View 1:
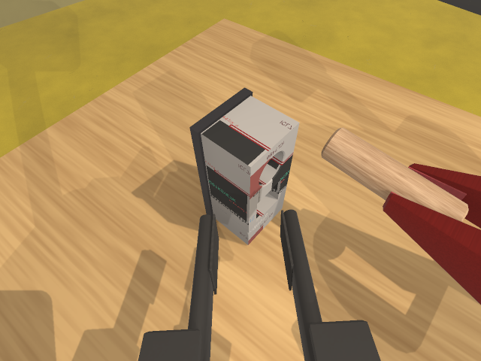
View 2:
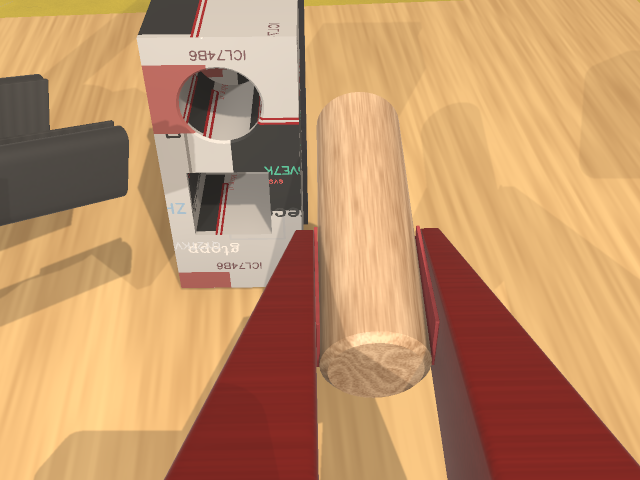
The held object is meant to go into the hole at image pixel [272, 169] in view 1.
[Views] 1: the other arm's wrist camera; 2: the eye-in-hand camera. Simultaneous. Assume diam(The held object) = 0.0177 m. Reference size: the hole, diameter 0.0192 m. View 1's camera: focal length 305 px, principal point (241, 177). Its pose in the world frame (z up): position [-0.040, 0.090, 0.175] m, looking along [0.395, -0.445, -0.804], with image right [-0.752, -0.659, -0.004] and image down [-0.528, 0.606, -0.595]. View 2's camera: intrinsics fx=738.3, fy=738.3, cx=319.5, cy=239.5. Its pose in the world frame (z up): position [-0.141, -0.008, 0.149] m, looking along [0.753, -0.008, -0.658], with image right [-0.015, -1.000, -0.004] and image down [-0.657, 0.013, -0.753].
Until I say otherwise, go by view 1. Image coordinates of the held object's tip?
(330, 141)

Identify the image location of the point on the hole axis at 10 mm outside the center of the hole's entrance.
(289, 180)

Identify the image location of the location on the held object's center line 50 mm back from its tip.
(425, 202)

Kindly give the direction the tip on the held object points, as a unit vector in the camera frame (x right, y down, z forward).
[-0.75, -0.58, 0.32]

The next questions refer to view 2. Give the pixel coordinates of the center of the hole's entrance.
(220, 106)

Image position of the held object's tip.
(357, 122)

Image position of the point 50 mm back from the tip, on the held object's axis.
(370, 303)

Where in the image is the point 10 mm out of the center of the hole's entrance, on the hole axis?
(216, 130)

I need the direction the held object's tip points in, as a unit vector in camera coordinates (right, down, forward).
[-0.01, -0.72, 0.69]

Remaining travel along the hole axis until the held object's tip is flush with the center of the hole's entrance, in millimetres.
12 mm

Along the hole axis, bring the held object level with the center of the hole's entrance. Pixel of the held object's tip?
(354, 94)

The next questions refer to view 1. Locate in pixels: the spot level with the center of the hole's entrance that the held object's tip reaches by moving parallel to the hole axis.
(309, 129)

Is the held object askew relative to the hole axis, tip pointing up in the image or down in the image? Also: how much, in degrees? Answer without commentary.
up, 3 degrees

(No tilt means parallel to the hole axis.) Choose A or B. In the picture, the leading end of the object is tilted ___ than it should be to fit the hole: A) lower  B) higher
B

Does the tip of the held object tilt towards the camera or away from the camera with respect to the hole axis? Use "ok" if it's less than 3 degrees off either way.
towards

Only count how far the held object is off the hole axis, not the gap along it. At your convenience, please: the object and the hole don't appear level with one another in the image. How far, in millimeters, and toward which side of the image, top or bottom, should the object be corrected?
Toward the bottom, 26 mm

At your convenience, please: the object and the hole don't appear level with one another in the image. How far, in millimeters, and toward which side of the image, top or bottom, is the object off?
Toward the top, 26 mm

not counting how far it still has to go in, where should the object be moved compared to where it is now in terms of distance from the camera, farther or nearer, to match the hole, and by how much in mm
nearer, 17 mm

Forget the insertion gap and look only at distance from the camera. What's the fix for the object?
Move it toward the camera.
